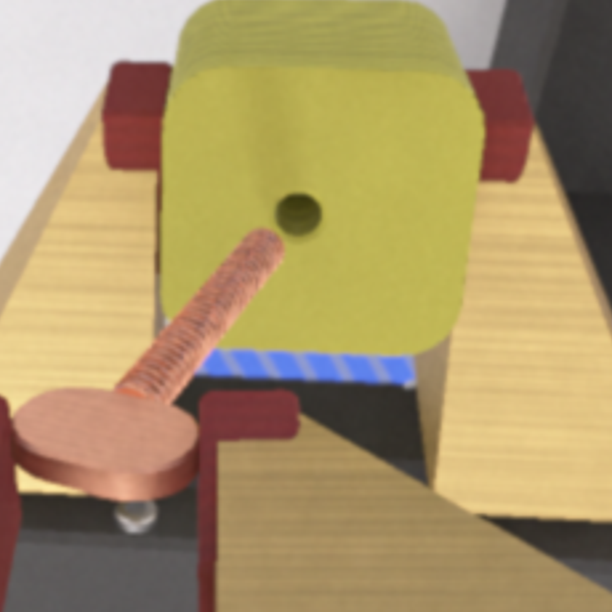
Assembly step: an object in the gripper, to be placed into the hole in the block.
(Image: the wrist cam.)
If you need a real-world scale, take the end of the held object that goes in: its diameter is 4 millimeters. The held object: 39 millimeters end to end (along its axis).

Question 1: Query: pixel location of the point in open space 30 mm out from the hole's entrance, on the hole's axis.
(308, 377)
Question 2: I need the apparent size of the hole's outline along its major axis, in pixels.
49
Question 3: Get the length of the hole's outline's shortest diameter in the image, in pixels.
44
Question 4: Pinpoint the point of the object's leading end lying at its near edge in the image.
(264, 226)
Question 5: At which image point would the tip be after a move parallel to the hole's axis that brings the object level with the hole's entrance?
(264, 223)
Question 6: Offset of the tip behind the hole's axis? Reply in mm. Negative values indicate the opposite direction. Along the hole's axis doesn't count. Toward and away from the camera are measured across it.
0.6
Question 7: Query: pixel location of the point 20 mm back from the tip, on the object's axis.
(181, 347)
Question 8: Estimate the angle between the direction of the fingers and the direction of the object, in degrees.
20
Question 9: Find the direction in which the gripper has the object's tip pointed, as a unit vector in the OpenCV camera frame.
[0.41, -0.44, 0.80]
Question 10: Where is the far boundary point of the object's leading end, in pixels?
(265, 267)
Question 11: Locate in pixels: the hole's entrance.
(298, 216)
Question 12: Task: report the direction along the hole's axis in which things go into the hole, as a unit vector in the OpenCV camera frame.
[0.10, -0.47, 0.88]
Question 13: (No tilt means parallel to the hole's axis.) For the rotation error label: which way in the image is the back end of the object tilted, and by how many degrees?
Left, 19°
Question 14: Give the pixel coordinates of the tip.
(264, 246)
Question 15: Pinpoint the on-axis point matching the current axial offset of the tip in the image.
(299, 239)
